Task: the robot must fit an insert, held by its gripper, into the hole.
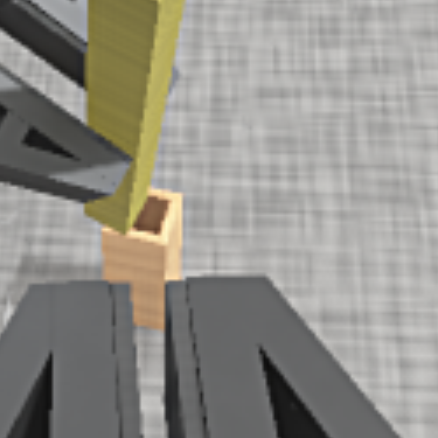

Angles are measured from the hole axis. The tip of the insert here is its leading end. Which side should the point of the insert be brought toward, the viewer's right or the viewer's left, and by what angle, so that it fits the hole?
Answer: The viewer's right, 3°
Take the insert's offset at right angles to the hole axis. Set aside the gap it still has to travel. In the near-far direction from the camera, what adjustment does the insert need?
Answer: Move it farther from the camera.
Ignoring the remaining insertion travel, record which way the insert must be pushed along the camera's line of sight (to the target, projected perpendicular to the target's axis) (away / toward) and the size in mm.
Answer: Away, 10 mm
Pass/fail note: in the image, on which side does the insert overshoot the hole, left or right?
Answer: Left
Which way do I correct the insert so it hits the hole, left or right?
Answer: right
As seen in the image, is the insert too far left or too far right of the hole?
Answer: Too far left
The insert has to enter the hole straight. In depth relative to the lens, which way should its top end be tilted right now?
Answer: Away from the lens
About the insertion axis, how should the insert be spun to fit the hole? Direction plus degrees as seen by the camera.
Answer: CCW 11°
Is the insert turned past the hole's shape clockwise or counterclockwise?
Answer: clockwise
